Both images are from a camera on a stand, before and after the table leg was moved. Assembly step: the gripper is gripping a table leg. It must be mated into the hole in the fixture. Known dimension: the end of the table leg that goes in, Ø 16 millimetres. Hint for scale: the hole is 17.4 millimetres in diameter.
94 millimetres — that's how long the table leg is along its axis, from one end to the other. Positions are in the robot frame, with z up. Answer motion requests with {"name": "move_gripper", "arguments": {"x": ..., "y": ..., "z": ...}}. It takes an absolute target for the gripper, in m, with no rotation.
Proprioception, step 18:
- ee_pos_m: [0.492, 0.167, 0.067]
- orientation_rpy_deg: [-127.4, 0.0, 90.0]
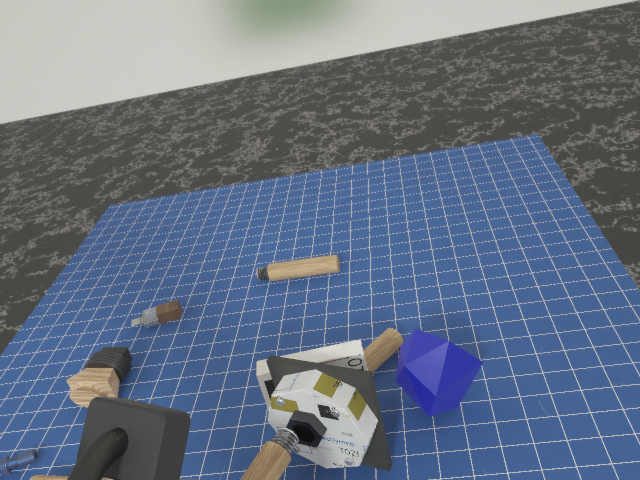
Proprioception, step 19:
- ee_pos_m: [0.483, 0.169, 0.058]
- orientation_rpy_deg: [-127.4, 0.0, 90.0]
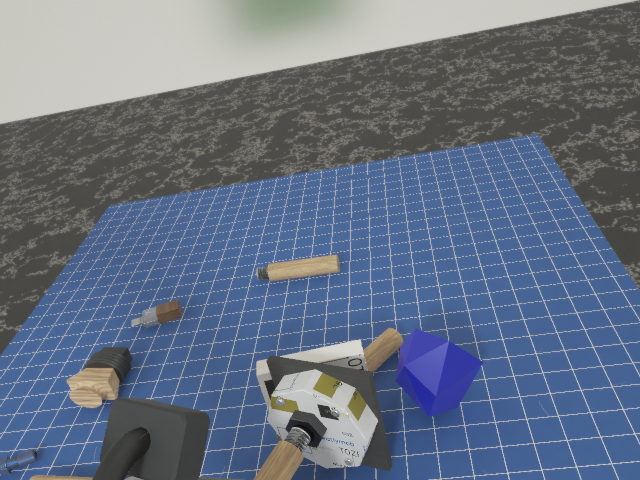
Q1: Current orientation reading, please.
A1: [-127.4, 0.0, 90.0]
